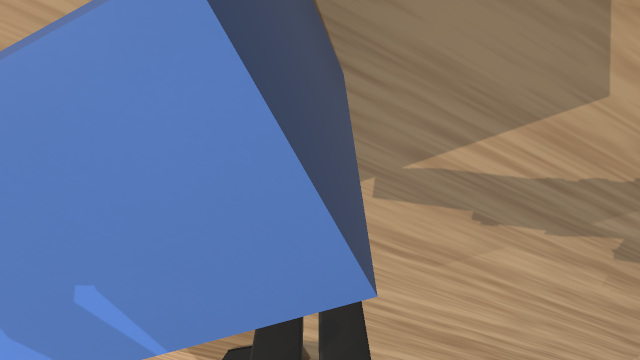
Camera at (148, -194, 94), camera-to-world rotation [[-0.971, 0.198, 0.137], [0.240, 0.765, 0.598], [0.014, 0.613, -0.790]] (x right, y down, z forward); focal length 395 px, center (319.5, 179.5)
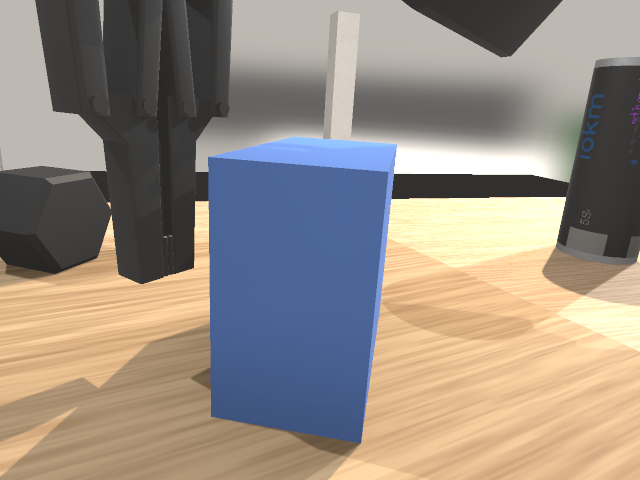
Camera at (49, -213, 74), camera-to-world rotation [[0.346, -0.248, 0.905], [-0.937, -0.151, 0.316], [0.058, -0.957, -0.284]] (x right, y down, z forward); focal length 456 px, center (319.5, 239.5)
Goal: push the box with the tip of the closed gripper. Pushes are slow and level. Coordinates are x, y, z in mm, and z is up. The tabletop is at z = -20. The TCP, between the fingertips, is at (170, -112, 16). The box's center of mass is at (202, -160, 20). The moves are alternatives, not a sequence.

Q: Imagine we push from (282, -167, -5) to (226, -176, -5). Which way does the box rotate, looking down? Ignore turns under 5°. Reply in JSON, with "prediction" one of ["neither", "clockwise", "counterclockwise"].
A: {"prediction": "clockwise"}

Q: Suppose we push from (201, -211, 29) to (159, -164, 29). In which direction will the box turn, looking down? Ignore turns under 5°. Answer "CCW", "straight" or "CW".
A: CW

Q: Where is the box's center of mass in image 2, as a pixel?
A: (320, 256)

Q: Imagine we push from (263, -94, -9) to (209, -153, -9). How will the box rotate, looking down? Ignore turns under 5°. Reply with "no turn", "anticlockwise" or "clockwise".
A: clockwise

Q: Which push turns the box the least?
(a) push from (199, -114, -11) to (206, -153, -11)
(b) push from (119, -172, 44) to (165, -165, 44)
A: (b)

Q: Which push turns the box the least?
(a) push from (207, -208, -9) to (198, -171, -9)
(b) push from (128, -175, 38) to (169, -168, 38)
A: (b)
